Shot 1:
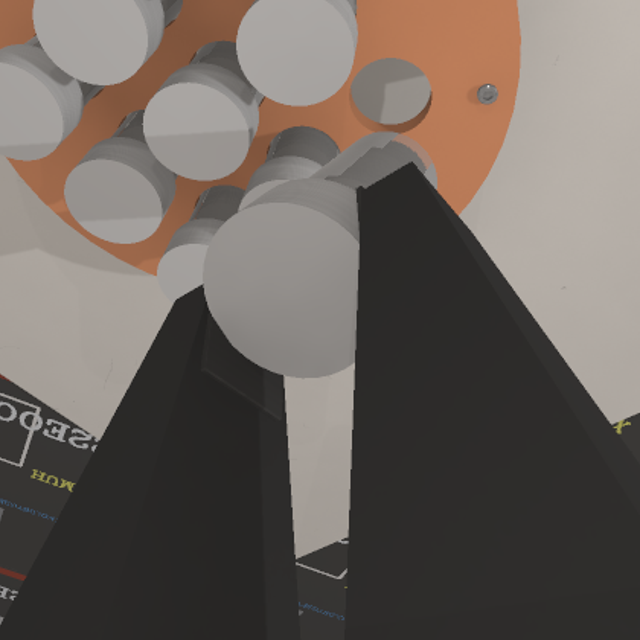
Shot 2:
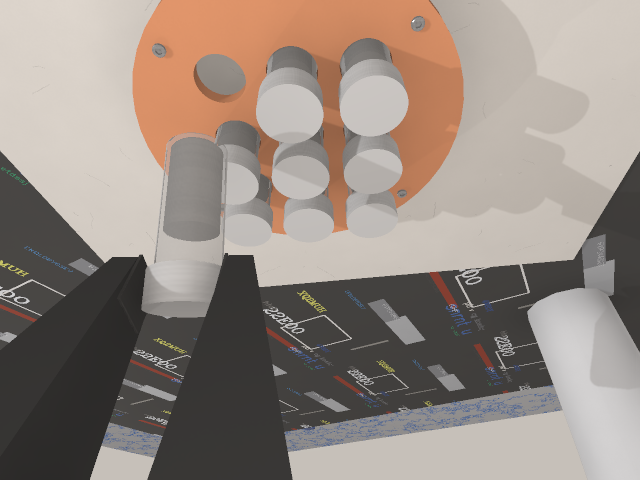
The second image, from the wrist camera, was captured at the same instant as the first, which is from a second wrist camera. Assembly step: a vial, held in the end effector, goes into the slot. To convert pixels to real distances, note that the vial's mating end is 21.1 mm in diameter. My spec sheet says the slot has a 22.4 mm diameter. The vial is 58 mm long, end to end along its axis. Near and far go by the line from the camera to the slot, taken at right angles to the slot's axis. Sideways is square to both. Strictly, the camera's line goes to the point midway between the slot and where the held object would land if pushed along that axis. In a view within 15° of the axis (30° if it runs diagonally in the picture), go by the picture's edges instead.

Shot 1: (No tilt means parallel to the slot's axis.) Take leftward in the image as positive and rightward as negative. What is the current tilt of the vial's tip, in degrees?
-12°
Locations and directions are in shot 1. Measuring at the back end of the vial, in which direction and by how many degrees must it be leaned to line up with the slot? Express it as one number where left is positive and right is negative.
-12°
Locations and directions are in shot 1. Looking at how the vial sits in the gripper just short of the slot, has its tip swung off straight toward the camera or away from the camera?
Its tip has swung 14° away from the camera.
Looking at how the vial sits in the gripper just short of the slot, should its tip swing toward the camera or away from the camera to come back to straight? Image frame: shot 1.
Its tip should swing 14° toward the camera.
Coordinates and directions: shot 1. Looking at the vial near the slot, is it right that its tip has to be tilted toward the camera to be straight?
Yes
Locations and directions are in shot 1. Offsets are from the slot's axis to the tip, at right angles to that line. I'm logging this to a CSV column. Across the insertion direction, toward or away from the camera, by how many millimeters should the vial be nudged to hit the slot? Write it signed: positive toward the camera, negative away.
-2
